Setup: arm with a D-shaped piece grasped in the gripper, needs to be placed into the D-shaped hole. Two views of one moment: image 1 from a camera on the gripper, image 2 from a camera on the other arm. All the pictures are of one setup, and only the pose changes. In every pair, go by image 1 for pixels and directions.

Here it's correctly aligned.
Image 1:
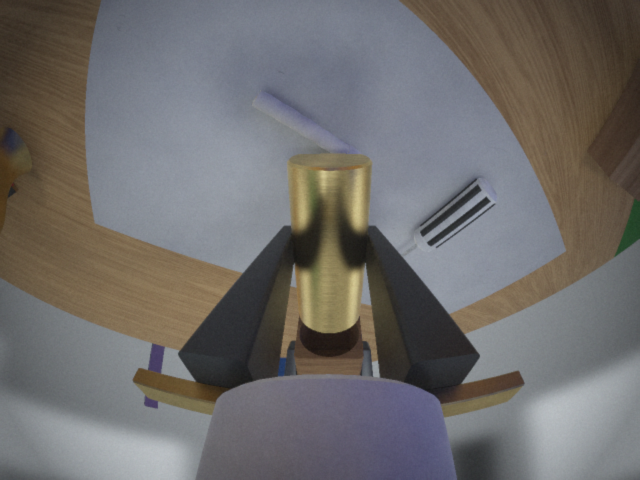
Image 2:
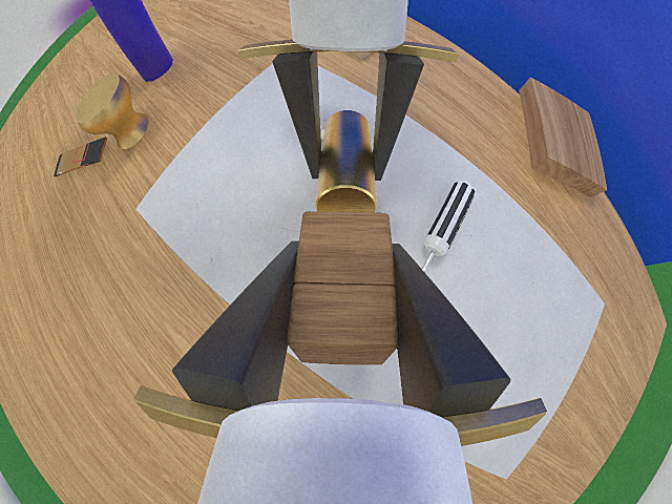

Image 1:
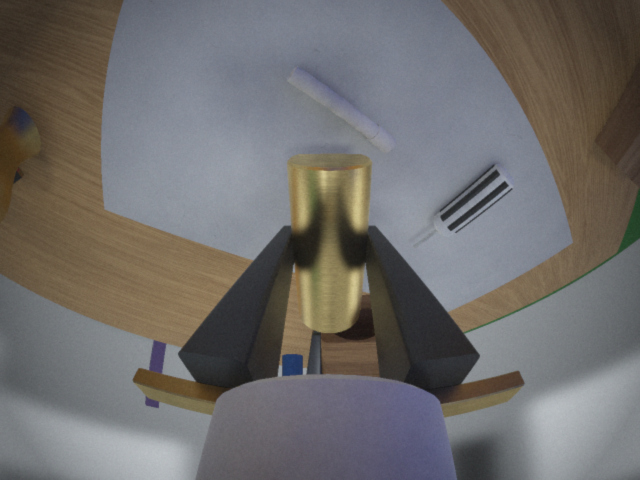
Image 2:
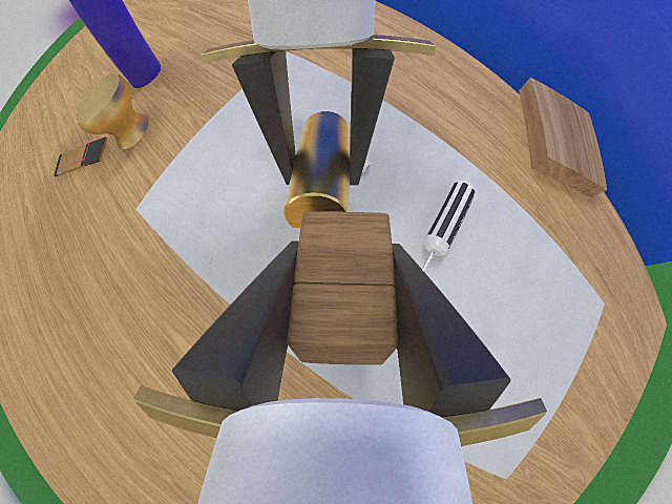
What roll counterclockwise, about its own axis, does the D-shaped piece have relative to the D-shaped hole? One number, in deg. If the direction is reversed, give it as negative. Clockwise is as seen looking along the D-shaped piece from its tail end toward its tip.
0.0
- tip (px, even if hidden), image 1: (329, 310)
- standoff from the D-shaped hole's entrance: 10 mm

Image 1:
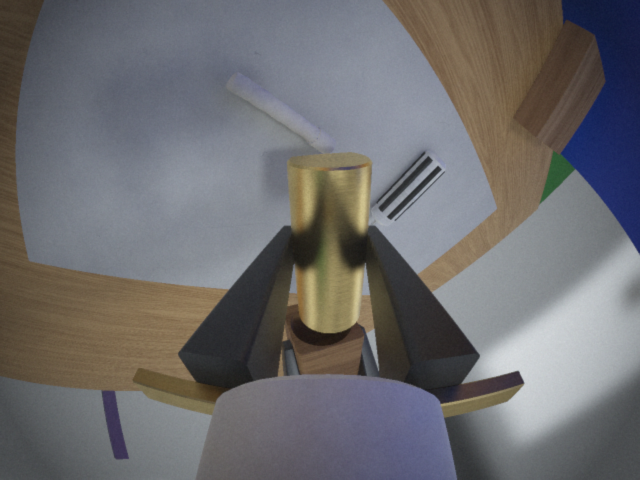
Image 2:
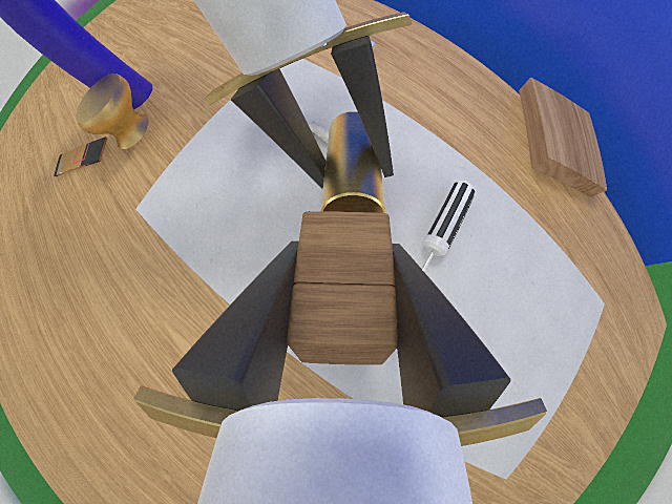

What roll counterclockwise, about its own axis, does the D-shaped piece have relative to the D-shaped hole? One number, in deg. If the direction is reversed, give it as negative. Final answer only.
-0.7
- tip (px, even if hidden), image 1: (329, 310)
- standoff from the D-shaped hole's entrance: 12 mm

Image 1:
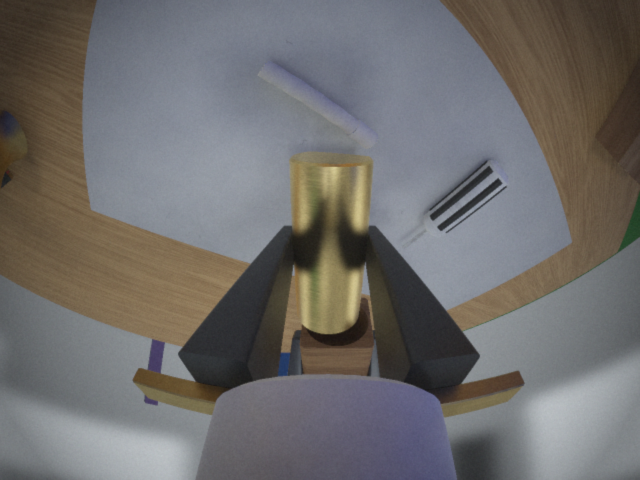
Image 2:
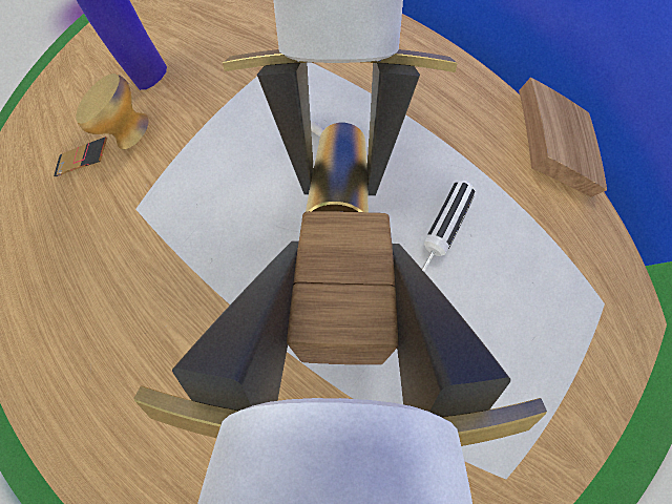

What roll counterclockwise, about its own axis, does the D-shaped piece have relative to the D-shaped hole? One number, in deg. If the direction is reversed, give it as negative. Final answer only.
-21.8
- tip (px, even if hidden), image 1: (327, 312)
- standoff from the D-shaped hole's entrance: 8 mm

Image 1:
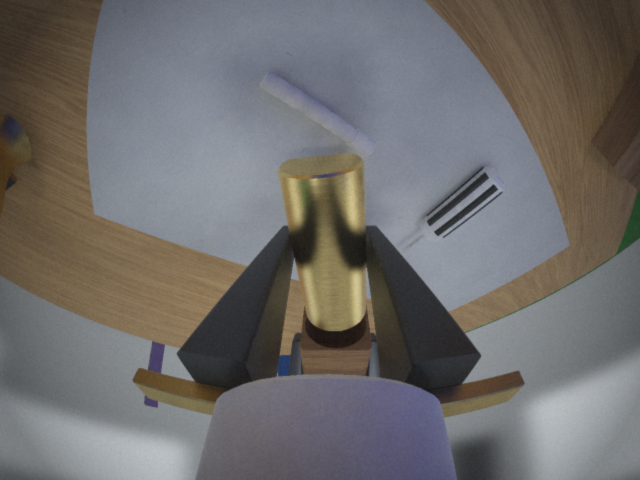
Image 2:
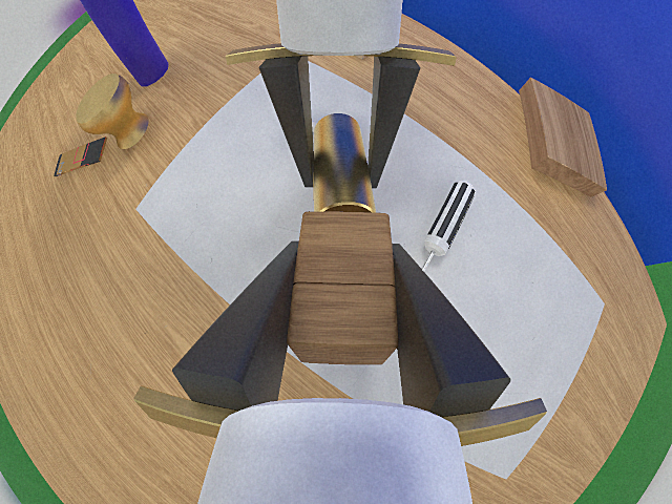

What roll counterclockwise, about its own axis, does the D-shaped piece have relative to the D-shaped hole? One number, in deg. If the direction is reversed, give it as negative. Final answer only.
0.0
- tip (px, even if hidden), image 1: (336, 308)
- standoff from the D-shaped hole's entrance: 12 mm
